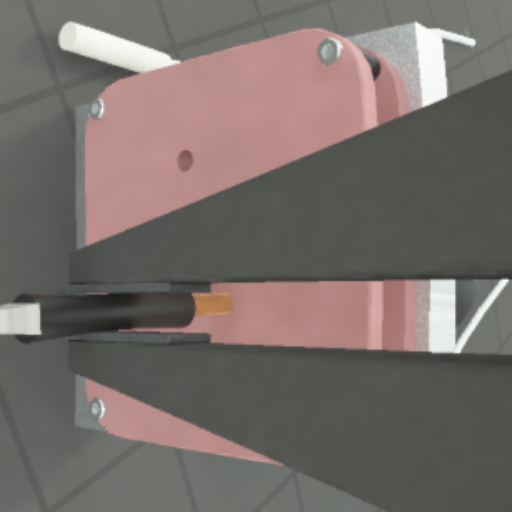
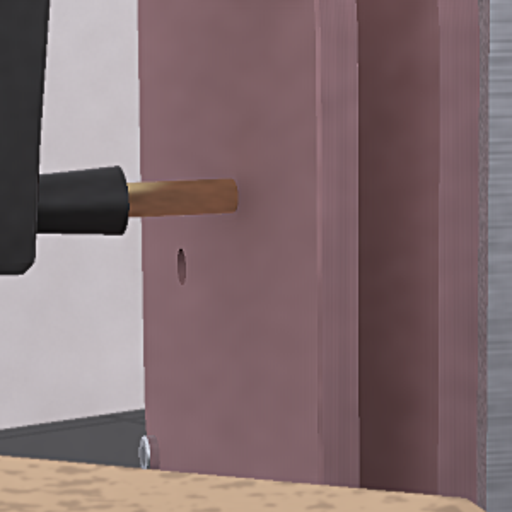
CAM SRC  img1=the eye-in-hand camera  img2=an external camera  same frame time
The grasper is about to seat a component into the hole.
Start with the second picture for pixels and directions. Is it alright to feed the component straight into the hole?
Not yet. Swing the component's tail end 3° away from the camera, pivoting on its leading end. Shift the component 7.4 mm down in the image and 28.1 mm away from the camera. Then guide it straight in.
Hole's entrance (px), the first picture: (185, 160)
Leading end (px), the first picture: (226, 303)
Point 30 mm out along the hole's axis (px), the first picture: (63, 139)
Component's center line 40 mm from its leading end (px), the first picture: (51, 316)
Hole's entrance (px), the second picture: (181, 266)
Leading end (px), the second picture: (233, 195)
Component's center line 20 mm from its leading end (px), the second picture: (46, 203)
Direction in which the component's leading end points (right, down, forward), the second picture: [0.94, -0.08, 0.34]
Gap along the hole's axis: 1.1 mm
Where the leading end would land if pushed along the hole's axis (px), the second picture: (243, 195)
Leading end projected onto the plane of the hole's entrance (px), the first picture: (230, 303)
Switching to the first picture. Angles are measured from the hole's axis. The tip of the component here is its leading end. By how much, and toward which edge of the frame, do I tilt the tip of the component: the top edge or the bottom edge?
3° toward the bottom edge
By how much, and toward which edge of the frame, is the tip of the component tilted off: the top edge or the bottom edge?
3° toward the top edge
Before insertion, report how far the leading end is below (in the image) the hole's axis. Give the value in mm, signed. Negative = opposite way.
+25.3
